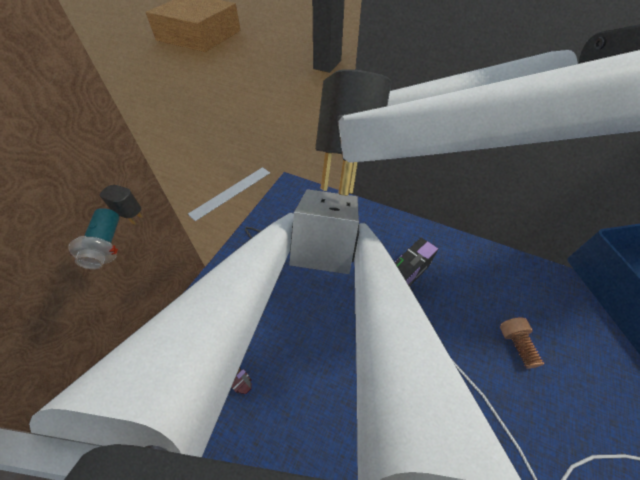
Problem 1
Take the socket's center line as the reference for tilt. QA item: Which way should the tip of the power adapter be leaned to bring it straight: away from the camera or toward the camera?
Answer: The tip should be leaned 8° away from the camera.

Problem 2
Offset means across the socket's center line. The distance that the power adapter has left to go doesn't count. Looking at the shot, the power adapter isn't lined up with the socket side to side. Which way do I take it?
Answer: Left

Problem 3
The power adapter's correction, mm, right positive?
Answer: -1.2 mm

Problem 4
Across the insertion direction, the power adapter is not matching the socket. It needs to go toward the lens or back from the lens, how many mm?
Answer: Back from the lens, 2.8 mm.
